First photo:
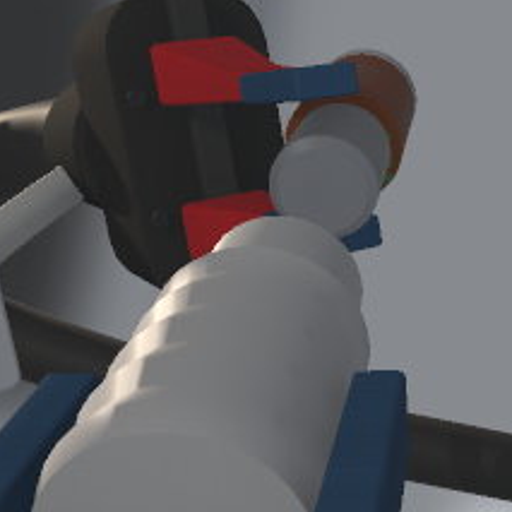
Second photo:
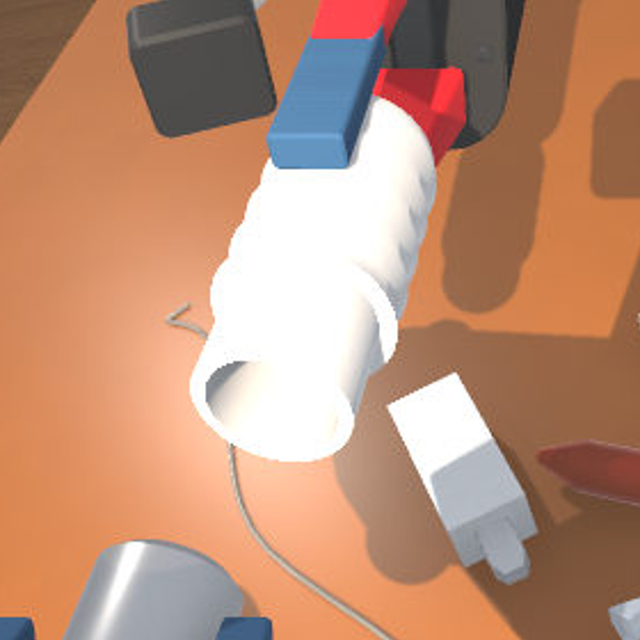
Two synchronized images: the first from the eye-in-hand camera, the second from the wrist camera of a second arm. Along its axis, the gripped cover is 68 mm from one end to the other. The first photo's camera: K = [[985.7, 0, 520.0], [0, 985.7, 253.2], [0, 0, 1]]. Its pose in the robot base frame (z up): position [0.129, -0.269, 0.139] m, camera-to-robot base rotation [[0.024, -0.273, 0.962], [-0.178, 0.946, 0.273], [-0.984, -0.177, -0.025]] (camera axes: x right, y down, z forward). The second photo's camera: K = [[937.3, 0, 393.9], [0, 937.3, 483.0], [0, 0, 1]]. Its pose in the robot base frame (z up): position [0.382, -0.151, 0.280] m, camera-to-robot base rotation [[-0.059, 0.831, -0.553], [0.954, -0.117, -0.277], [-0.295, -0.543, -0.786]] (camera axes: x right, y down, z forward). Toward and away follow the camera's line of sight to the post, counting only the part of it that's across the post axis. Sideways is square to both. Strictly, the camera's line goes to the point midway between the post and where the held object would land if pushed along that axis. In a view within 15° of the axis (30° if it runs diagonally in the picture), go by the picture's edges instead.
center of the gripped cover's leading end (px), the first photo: (284, 288)
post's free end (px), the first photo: (322, 191)
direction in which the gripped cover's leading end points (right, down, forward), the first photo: [-0.05, -0.39, 0.92]
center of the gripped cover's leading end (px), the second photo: (271, 409)
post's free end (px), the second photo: (174, 572)
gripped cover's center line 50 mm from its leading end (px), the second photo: (340, 217)
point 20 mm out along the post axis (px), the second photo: (214, 465)
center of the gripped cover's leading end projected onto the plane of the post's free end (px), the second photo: (217, 568)
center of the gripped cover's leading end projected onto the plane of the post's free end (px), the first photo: (312, 226)

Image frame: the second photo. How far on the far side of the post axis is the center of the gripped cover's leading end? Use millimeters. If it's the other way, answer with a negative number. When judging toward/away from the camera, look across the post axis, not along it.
-5.3

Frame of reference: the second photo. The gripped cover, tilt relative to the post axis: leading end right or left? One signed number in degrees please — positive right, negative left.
-1

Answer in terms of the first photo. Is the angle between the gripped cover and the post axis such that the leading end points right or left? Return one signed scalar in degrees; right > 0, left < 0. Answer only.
-1
